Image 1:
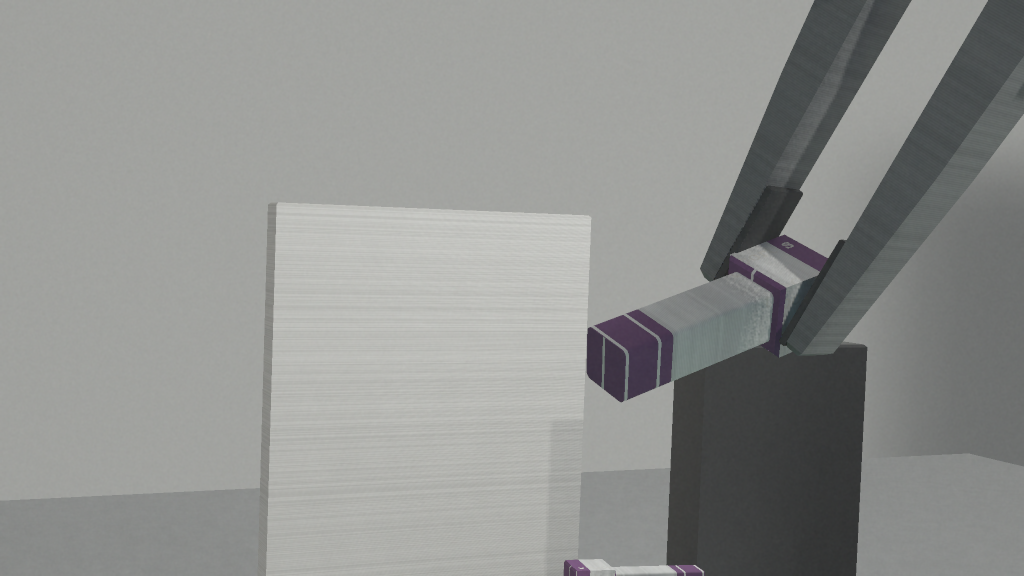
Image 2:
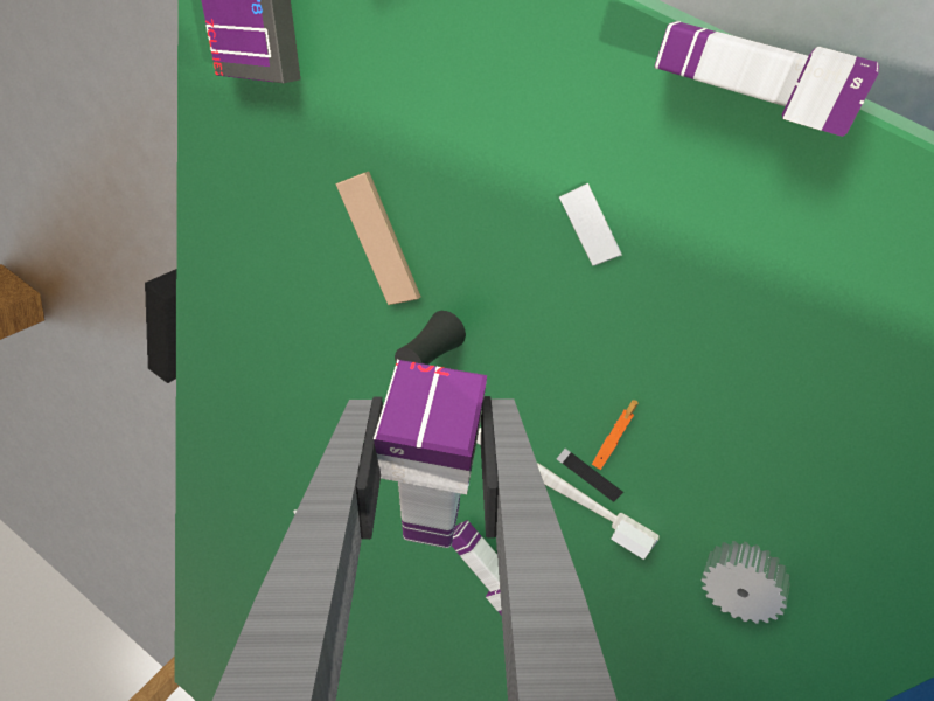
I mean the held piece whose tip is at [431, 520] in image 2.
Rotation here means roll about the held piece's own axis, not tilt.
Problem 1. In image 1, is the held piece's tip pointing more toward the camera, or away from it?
toward
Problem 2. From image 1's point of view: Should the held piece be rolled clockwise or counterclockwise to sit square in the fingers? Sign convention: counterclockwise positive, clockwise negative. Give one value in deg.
-11
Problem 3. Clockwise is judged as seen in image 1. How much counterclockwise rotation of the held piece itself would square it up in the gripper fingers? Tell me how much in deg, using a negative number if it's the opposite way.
-11
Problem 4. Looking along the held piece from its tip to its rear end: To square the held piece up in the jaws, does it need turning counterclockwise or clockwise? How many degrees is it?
11° clockwise
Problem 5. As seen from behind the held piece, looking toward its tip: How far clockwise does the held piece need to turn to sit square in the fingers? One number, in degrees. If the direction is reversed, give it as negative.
-11
